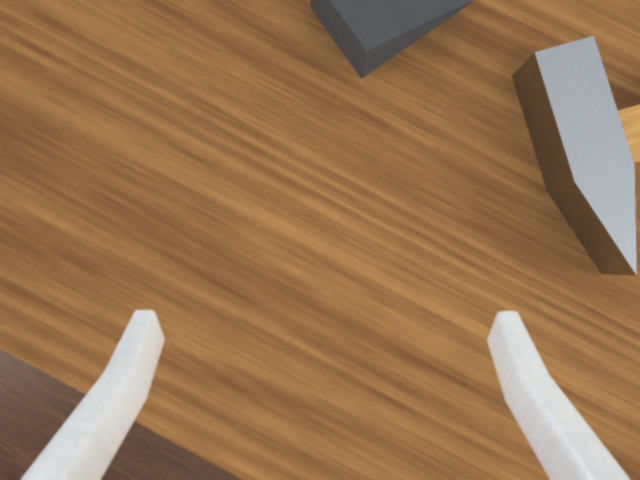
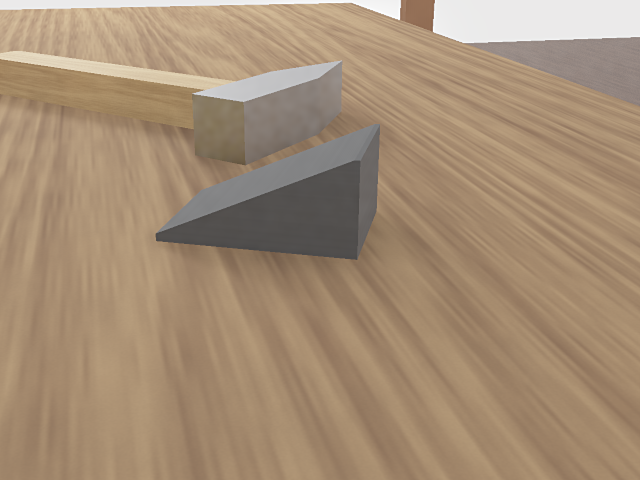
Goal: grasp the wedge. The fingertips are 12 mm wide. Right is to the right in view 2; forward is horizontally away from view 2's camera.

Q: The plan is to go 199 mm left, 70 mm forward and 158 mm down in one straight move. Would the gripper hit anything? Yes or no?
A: Yes
